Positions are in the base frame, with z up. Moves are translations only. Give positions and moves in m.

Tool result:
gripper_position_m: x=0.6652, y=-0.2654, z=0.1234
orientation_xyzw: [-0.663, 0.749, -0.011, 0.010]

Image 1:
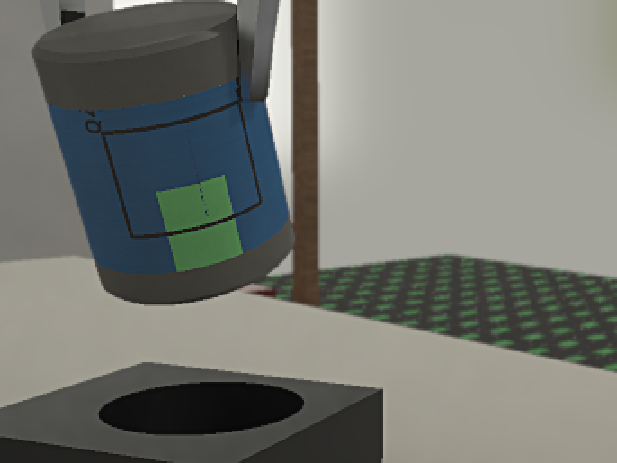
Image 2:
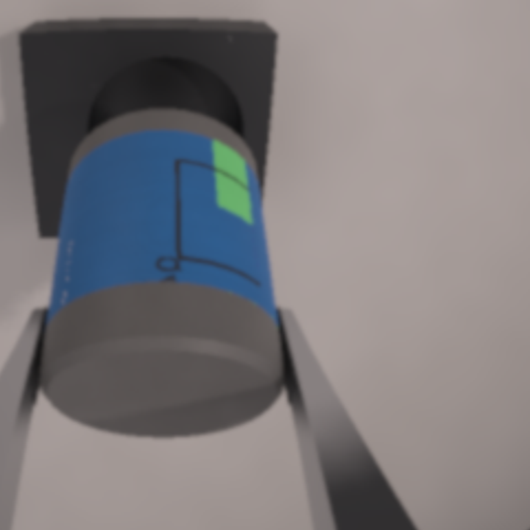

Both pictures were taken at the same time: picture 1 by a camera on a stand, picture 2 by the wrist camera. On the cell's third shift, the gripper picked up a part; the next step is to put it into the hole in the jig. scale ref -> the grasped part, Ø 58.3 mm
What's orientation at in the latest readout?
[-0.663, 0.749, -0.011, 0.010]
